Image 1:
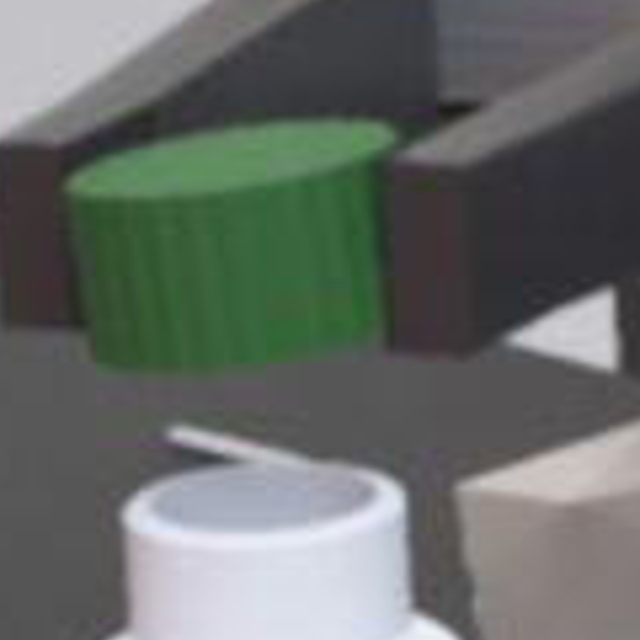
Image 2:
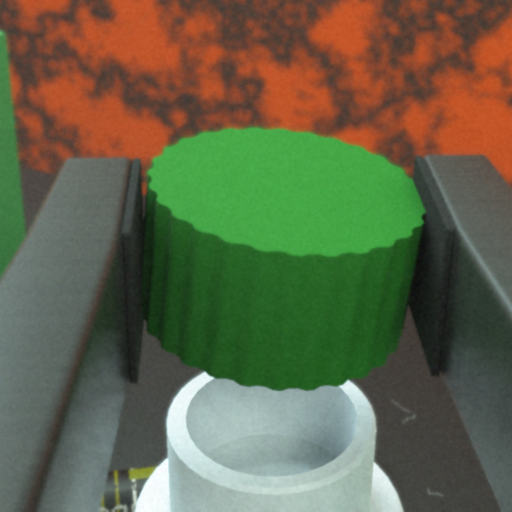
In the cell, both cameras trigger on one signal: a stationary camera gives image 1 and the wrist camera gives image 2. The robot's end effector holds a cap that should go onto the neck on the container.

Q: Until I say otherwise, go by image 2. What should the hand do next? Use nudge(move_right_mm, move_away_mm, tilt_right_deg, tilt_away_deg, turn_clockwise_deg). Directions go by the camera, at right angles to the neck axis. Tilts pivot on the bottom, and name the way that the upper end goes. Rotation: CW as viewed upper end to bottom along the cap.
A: nudge(0.4, 0.3, -6, 0, 0)
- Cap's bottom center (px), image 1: (257, 331)
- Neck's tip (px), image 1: (263, 499)
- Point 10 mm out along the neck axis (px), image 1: (257, 412)
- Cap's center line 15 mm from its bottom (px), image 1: (236, 197)
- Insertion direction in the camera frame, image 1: [0.07, 0.97, 0.25]
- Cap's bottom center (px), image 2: (271, 307)
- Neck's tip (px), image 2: (271, 416)
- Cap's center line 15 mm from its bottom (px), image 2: (284, 213)
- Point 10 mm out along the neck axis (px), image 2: (272, 360)
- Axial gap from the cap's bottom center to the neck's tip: 19.2 mm
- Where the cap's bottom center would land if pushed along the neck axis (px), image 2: (268, 417)
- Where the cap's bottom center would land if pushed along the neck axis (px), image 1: (267, 499)
